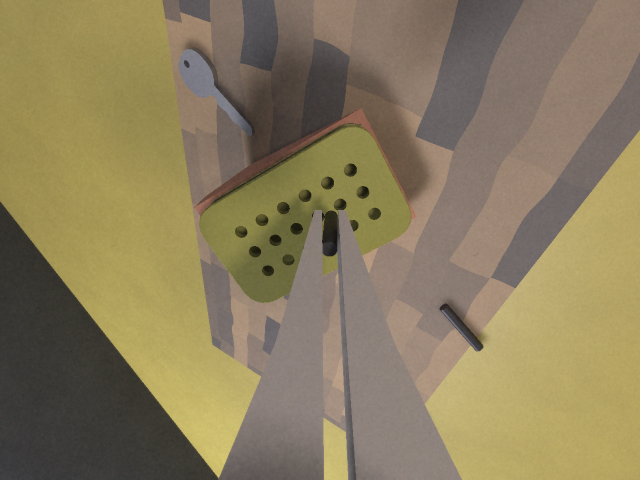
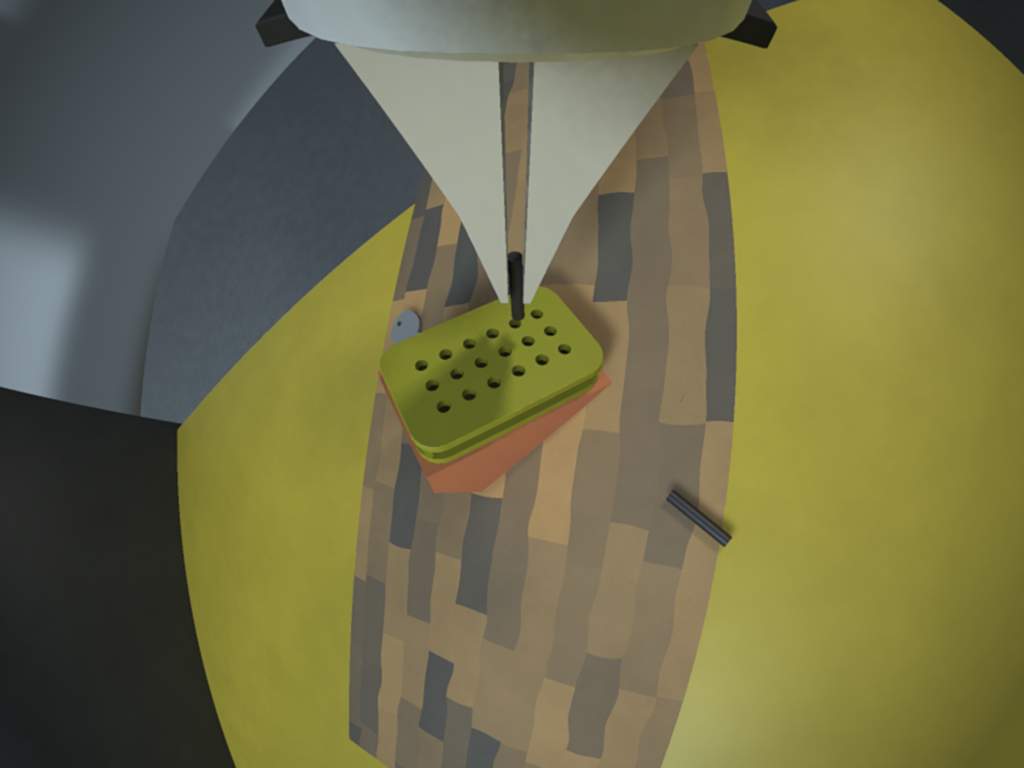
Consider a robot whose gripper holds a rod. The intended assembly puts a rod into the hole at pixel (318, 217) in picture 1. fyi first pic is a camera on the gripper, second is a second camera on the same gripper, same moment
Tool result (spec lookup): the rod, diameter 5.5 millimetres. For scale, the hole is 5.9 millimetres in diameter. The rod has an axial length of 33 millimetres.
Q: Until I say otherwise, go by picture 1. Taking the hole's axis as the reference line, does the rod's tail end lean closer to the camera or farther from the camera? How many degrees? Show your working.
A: If it were straight, the rod would be seen about 18° from end-on
It's seen about 19° from end-on
Its tail end leans 19 - 18 = 1° farther from the camera, so its tip points closer to the camera
Final answer: Farther, 1°

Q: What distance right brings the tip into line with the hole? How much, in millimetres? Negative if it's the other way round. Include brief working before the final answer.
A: Tip at (331, 216), hole at (318, 217)
Gap along the axis ≈ 17.2 mm
Pushed straight in, it lands at (330, 205)
Its miss has a component of 12.5 px right
Scale that way ≈ 2.17 px/mm
Offset = 12.5 / 2.17 = 5.8 mm
Final answer: -5.8

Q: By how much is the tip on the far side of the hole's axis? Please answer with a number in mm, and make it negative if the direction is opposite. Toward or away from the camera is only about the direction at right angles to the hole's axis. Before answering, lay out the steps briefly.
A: Picture 1: tip at (331, 216), hole at (318, 217)
Picture 2: tip at (518, 315), hole at (505, 351)
Let g be the gap along the axis, d the offset away from picture 1's camera, and s the offset to the right in picture 1
s ≈ 5.8 mm
In picture 1 it looks -0.2 mm out along the axis: 0.31 g + 0.95 d - 0.05 s = -0.2
In picture 2 it looks 14.6 mm out along the axis: 0.59 g - 0.81 d = 14.6
Solving: g = 17.2 mm, d = -5.5 mm
Final answer: -5.5

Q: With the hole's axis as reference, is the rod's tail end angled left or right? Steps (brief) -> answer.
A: Tip at (331, 216)
30 mm back along its center line: (329, 245)
If it were straight, that would be at (333, 243)
The difference has a component of 4.0 px left
At about 2.9 px/mm, that's 4.0 / 2.9 = 1.4 mm
Its tail end leans asin(1.4 / 30) = 3° that way, so its tip points right
Final answer: Left
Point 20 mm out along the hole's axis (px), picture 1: (317, 232)
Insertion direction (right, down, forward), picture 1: [0.00, -0.37, 0.93]
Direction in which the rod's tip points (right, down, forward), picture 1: [0.05, -0.39, 0.92]
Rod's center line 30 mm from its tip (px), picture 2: (515, 262)
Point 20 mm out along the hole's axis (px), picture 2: (504, 321)
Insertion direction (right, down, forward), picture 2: [0.00, 0.53, 0.85]
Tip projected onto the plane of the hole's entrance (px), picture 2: (517, 341)

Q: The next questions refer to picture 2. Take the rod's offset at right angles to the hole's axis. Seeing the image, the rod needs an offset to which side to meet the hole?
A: The left

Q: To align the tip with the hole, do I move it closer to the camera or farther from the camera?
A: Closer

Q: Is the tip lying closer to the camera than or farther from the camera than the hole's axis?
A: Farther
